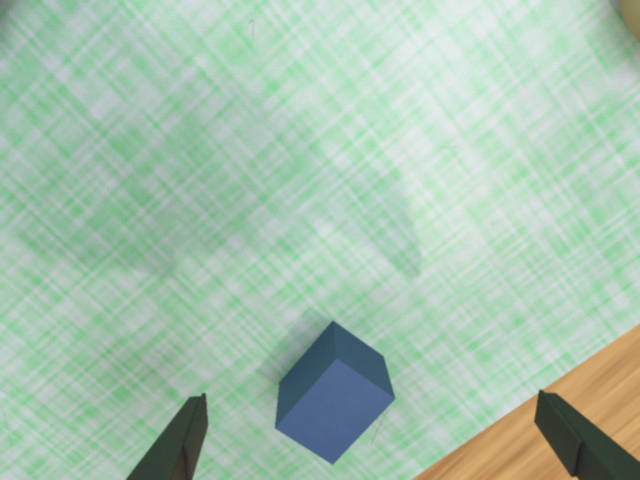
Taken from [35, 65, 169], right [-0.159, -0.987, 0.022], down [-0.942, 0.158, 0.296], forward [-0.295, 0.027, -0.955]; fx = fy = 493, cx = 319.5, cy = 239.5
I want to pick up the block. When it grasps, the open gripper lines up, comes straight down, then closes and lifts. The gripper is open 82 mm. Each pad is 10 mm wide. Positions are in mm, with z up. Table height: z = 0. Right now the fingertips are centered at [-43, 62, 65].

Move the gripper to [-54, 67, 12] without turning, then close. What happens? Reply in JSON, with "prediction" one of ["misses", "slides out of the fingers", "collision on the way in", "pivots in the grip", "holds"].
{"prediction": "slides out of the fingers"}

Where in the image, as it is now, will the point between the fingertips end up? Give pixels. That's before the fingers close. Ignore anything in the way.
[344, 344]

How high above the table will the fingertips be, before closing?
12 mm

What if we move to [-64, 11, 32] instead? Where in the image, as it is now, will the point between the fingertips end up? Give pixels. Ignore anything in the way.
[524, 375]

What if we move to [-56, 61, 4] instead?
[359, 335]
